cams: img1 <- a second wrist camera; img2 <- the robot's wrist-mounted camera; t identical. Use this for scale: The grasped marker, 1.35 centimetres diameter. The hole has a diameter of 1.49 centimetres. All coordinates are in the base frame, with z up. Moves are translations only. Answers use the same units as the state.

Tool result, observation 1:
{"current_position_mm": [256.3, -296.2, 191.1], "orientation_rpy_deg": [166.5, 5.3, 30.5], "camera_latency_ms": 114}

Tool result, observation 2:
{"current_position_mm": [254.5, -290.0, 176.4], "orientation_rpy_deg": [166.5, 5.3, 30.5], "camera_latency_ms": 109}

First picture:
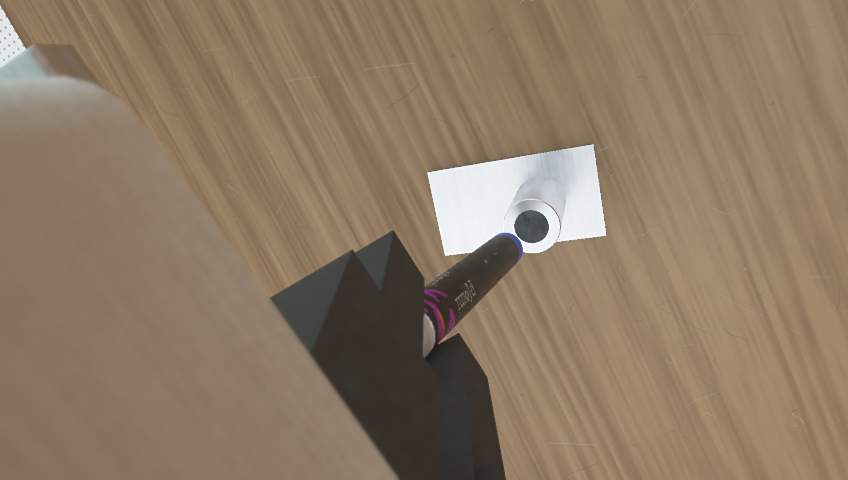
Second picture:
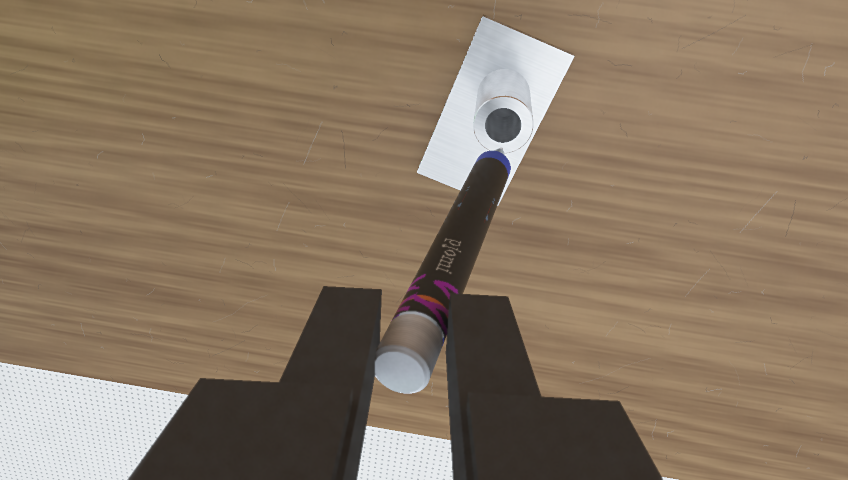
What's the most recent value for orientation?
[166.5, 5.3, 30.5]
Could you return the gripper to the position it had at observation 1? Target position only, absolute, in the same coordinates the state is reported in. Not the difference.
[256.3, -296.2, 191.1]
